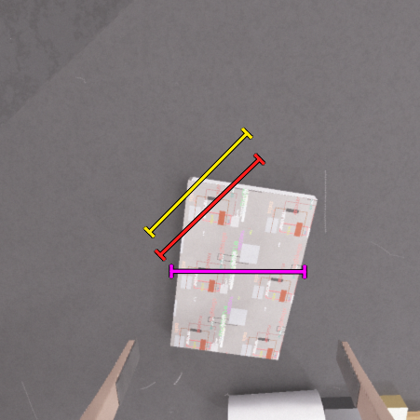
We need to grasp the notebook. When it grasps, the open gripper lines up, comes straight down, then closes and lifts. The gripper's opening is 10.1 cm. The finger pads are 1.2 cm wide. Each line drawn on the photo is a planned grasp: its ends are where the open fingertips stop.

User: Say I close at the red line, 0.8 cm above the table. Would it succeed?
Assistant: No
